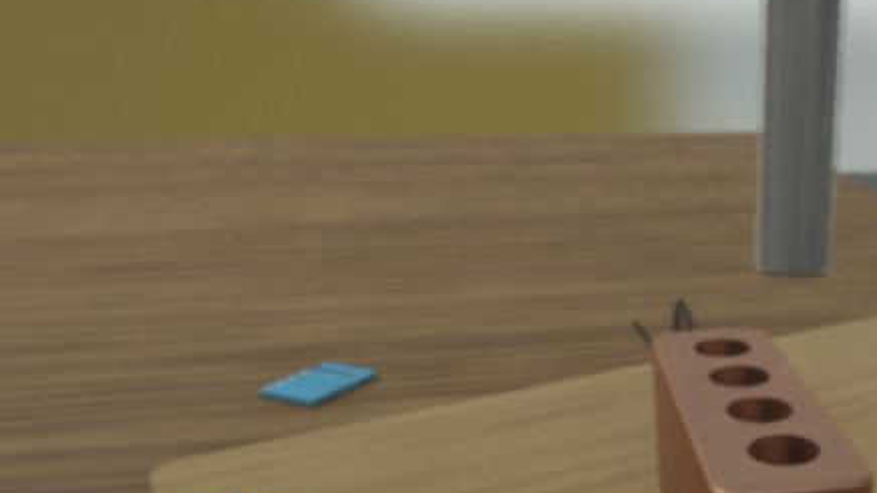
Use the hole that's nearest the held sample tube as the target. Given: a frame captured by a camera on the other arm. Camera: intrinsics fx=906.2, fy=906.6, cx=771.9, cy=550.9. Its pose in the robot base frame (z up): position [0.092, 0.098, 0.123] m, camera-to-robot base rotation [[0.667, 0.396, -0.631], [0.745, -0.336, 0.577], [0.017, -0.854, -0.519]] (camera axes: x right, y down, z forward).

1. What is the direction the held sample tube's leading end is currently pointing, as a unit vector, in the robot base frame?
[0.10, -0.11, -0.99]

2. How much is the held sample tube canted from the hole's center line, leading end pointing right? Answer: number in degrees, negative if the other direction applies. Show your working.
Leading end at (793,274)
30 mm back along its center line: (800,94)
If it were straight, that would be at (798,94)
The difference has a component of 1.7 px right
At about 5.83 px/mm, that's 1.7 / 5.83 = 0.3 mm
Its back end leans asin(0.3 / 30) = 1° that way, so its leading end points left
Answer: -1

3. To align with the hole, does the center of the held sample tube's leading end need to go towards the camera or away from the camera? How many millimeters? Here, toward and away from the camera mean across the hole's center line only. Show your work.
Leading end at (793,274), hole at (783,449)
Gap along the axis ≈ 34.3 mm
Pushed straight in, it lands at (788,442)
Its miss has a component of 7.1 px away from the camera
Scale that way ≈ 2.05 px/mm
Offset = 7.1 / 2.05 = 3.5 mm
Answer: 3.5 mm towards

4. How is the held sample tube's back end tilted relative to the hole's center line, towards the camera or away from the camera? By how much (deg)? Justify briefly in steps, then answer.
If it were straight, the held sample tube would be seen about 76° from end-on
It's seen about 84° from end-on
Its back end leans 84 - 76 = 8° away from the camera, so its leading end points towards the camera
Answer: 8° away

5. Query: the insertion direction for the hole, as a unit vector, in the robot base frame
[0.00, 0.00, -1.00]

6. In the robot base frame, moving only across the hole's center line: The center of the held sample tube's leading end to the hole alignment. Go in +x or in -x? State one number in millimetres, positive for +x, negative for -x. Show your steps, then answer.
Move right ≈ -1.0 mm, along [0.69, 0.73, 0.00]
Move away from the camera ≈ -3.4 mm, along [-0.73, 0.69, 0.00]
x: -1.0 × 0.69 + -3.4 × -0.73 = 1.8 mm
Answer: +1.8

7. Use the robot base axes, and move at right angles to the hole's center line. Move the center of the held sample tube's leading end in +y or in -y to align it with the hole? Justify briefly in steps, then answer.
Move right ≈ -1.0 mm, along [0.69, 0.73, 0.00]
Move away from the camera ≈ -3.4 mm, along [-0.73, 0.69, 0.00]
y: -1.0 × 0.73 + -3.4 × 0.69 = -3.1 mm
Answer: -y

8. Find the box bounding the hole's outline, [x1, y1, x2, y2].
[746, 434, 820, 466]

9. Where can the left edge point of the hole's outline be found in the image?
(746,448)

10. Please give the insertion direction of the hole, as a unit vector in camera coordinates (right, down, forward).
[-0.02, 0.85, 0.52]

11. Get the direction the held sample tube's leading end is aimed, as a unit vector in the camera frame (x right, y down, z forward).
[-0.03, 0.92, 0.39]

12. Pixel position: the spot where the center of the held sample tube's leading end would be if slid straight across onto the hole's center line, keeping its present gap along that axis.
(788,279)

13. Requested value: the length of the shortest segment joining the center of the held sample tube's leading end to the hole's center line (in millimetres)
3.6
